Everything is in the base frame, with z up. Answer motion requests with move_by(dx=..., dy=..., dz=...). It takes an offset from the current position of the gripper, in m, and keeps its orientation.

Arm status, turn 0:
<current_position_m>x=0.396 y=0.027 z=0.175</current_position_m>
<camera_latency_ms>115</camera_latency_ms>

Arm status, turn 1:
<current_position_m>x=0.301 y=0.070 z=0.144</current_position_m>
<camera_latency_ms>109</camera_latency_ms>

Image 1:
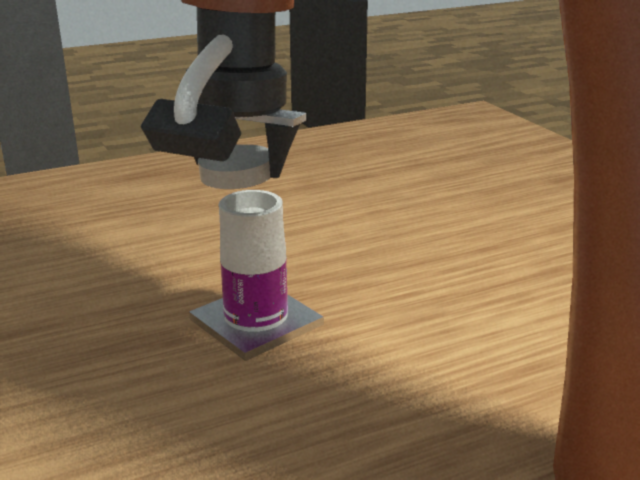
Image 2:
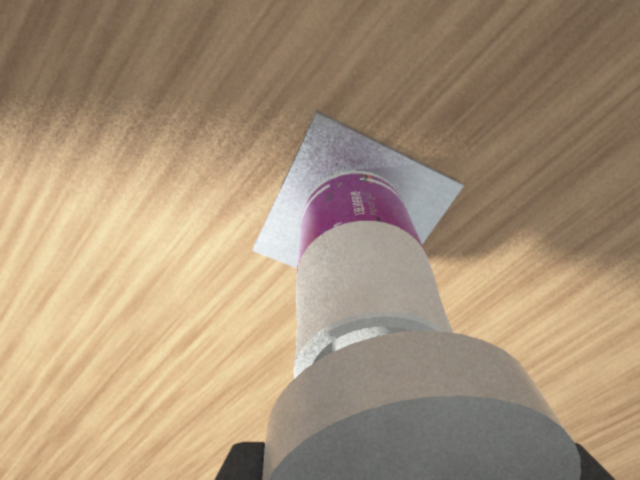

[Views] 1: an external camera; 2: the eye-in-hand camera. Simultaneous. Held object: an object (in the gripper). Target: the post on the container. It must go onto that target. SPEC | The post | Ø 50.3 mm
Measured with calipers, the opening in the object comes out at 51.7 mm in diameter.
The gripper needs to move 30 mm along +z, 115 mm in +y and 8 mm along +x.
move_by(dx=0.008, dy=0.115, dz=0.030)

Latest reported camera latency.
109 ms
